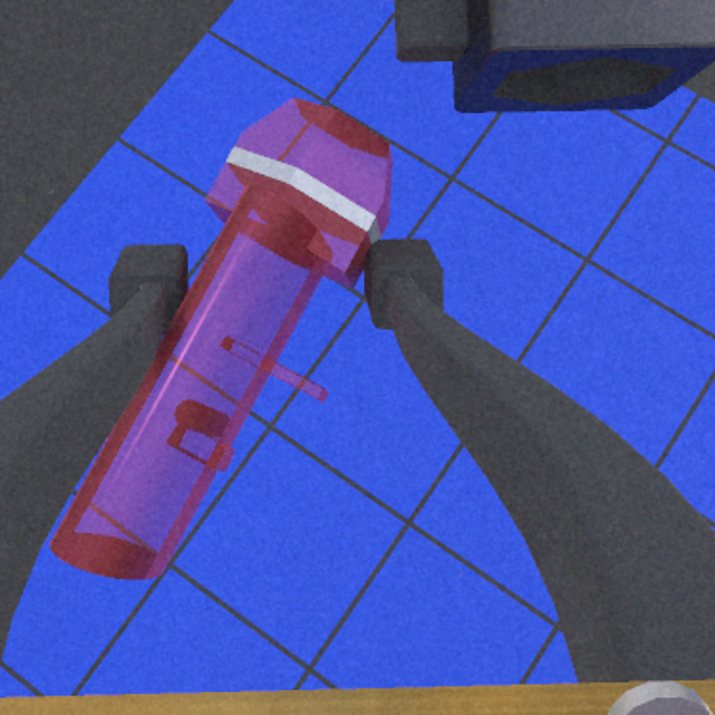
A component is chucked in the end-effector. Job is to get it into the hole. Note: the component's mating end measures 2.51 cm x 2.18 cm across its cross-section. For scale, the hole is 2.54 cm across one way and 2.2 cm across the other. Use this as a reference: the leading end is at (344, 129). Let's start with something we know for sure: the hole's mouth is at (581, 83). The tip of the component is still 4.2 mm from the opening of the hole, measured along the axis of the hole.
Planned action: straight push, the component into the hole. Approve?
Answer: Not yet. Tilt the component's rear end 29° right and 6° farther from the camera, pivoting on its leading end. Turn it 10° clockwise, as seen from its rear end. Shift the component 32.6 mm right and 1.7 mm closer to the camera. Then push it straight in.
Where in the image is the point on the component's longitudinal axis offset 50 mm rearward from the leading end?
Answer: (171, 445)
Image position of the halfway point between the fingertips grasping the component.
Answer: (276, 270)
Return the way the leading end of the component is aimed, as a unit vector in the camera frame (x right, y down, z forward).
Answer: [0.47, -0.87, 0.10]
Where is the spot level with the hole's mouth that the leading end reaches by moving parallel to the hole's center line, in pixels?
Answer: (343, 100)
